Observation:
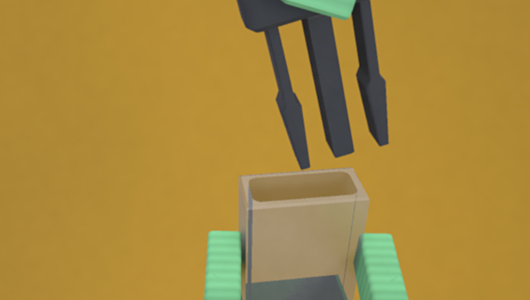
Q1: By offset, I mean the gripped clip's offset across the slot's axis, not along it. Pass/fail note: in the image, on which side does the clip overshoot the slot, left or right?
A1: Right

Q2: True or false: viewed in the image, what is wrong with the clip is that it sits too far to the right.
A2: True

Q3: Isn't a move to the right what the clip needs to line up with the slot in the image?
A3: No

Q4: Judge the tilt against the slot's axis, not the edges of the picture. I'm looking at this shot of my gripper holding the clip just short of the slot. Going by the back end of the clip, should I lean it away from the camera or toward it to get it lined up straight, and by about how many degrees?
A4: Away from the camera, 4°

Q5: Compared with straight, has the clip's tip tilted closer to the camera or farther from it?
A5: Farther from the camera.

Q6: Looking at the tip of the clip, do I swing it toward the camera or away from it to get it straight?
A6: Toward

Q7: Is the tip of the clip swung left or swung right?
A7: It's swung right.

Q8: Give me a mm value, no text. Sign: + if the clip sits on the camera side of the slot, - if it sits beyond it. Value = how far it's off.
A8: -3

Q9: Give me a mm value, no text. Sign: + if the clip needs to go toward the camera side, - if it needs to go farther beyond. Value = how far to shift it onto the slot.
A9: 3

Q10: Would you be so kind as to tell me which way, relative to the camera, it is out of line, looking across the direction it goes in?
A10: Away from the camera
